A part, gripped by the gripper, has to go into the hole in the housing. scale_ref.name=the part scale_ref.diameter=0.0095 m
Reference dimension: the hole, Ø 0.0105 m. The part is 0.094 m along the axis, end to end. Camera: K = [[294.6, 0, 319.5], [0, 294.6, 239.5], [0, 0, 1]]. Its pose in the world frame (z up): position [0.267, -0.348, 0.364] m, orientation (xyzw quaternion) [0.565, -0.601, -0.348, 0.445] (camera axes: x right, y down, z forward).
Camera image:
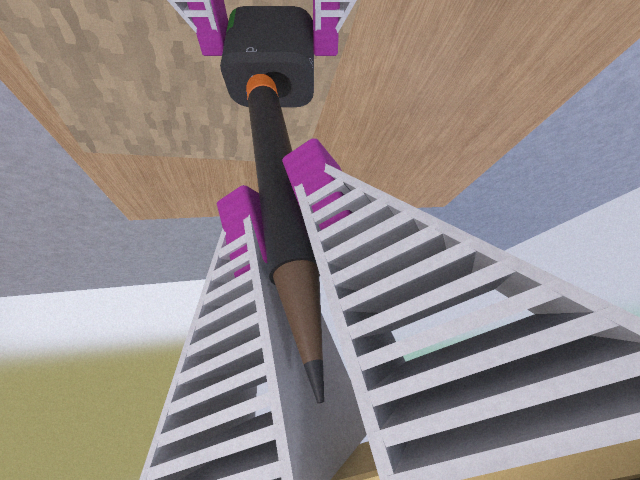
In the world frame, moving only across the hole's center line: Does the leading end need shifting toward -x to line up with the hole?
Yes
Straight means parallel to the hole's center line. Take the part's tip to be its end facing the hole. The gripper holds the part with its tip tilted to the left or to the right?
The tip is tilted to the left.
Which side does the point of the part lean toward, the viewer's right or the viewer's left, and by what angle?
The viewer's left, 8.0°
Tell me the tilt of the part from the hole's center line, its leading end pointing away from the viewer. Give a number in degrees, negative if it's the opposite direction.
18.3
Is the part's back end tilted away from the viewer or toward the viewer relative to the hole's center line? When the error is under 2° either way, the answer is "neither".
Toward
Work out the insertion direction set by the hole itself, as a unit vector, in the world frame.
[-0.02, -0.14, -0.99]
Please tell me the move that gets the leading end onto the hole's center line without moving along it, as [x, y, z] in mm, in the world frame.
[-2.7, -4.3, 0.7]
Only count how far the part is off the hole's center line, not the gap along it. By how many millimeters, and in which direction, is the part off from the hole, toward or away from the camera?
1.8 mm toward the camera
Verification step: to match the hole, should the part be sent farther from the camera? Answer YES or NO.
YES
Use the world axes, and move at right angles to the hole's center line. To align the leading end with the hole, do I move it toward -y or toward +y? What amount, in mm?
-y, 4.3 mm
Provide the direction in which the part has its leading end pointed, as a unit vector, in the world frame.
[-0.29, 0.06, -0.95]
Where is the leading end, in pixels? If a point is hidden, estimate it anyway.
(261, 88)
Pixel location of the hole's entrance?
(276, 86)
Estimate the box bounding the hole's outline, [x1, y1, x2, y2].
[260, 72, 291, 99]
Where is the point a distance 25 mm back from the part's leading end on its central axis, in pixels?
(268, 128)
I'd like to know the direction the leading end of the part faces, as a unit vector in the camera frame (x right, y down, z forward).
[-0.21, -0.76, 0.61]
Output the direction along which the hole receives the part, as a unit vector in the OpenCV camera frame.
[0.00, -0.92, 0.39]
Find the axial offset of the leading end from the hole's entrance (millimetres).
4.1 mm
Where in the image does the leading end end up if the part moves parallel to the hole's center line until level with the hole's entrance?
(262, 79)
